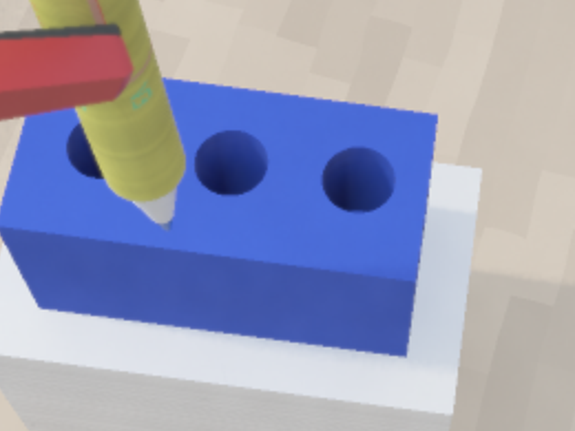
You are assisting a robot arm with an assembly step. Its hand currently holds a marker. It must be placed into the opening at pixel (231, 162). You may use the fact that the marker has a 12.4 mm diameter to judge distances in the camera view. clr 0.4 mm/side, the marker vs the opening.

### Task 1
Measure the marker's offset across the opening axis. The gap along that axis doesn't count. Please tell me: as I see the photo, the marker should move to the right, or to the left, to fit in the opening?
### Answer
To the right
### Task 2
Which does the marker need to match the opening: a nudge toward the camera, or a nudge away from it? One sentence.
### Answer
It needs a nudge away from the camera.
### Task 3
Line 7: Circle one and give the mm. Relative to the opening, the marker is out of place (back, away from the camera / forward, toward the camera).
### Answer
Forward, toward the camera, 15 mm
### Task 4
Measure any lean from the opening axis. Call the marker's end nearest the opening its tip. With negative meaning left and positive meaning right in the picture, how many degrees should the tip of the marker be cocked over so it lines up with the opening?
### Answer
-2°
